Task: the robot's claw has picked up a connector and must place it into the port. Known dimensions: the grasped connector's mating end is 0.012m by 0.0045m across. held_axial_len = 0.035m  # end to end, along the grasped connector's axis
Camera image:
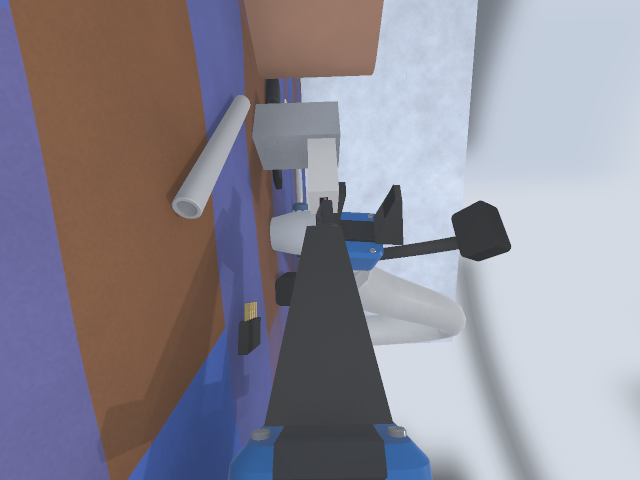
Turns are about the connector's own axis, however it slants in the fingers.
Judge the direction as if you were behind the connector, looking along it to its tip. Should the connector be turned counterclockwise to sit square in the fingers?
yes
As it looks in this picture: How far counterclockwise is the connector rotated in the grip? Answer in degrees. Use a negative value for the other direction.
-16
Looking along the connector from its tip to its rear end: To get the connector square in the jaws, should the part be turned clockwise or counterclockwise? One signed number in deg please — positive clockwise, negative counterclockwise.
16
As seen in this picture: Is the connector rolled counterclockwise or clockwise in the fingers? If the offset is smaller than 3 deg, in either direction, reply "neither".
clockwise
